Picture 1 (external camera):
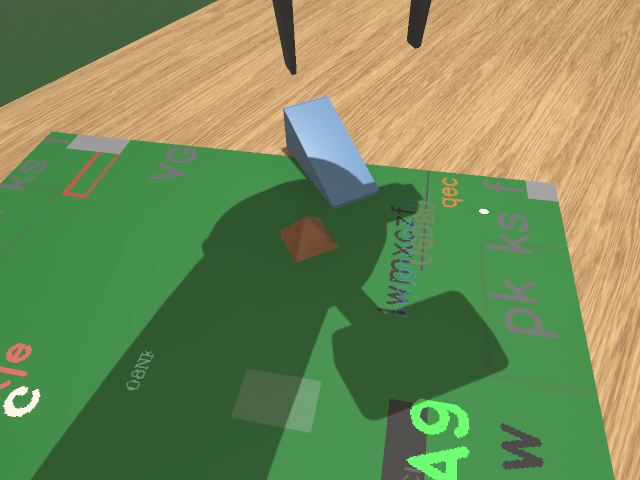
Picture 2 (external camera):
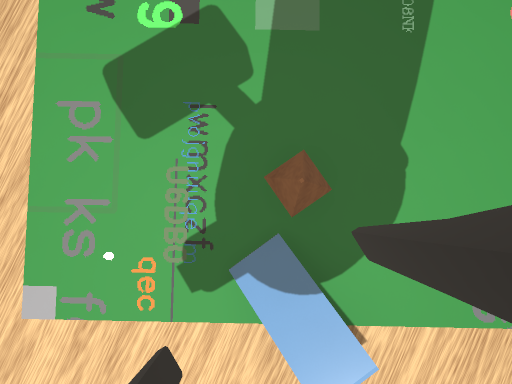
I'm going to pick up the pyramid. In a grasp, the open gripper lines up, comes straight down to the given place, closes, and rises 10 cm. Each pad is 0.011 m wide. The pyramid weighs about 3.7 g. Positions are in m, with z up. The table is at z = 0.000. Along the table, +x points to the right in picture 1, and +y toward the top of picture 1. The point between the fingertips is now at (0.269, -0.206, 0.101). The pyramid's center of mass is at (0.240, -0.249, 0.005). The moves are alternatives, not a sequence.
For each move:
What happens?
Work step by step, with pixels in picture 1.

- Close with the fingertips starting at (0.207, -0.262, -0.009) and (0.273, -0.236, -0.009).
Open fingertips: (256, 263) and (357, 233)
Their height above the table: -0.009 m
Way in: a finger hits the table at (360, 229).
Answer: A finger hits the table on the way in.

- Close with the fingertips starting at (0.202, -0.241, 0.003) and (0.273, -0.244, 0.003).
Open fingertips: (250, 228) and (358, 229)
Their height above the table: 0.003 m
Way in: clear.
The fingers overlap it by 0.016 m from their tips.
They meet a corner or a slope.
That's too steep for friction to hold.
Answer: It slips out of the fingers as they lift.
